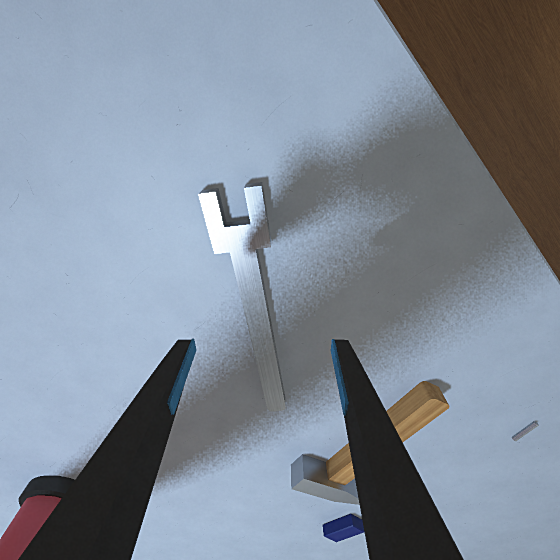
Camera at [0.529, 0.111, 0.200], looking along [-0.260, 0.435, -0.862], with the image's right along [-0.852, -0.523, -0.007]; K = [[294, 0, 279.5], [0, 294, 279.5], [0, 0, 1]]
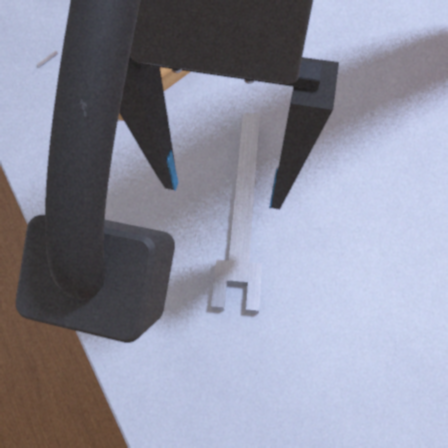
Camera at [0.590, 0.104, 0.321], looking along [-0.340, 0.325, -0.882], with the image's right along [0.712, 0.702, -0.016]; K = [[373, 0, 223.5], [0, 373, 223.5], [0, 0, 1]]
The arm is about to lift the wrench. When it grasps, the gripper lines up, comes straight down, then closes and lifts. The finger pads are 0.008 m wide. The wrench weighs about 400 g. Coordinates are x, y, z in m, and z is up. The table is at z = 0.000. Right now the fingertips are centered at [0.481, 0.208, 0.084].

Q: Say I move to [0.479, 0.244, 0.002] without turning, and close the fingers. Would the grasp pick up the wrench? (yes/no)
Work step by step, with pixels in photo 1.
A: Open fingertips: [205, 303] and [292, 303]
Their height above the table: 0.002 m
Way in: clear.
The fingers overlap it by 0.008 m from their tips.
Width at the pads: 0.019 m
Once gripped, the pads press on it about 5° from head-on.
Weight: about 400 g
Center of mass: [257, 311], 0.006 m horizontally from the middle of where it's gripped
The pads can hold that.
Answer: yes

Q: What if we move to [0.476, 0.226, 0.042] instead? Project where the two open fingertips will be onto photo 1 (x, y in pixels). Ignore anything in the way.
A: [208, 321] and [312, 321]

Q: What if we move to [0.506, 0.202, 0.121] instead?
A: [119, 375] and [303, 376]

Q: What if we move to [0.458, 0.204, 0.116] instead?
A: [229, 408] and [389, 408]

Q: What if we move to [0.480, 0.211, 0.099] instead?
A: [188, 369] and [334, 370]
